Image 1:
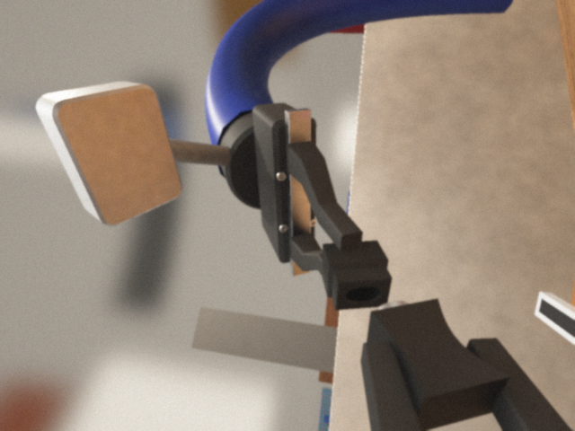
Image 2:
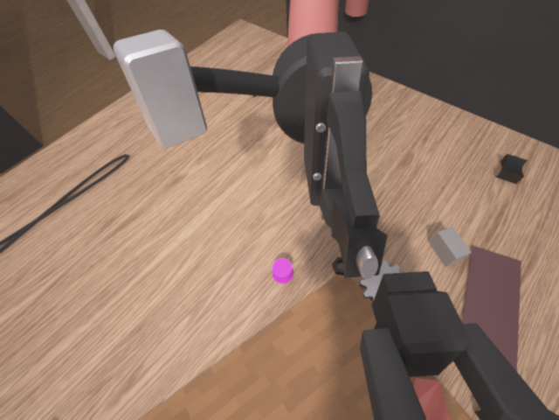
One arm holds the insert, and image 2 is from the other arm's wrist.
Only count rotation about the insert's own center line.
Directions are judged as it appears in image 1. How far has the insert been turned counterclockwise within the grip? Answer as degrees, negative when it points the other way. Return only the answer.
0
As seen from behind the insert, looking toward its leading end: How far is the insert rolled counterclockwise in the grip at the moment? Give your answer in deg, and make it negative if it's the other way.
0
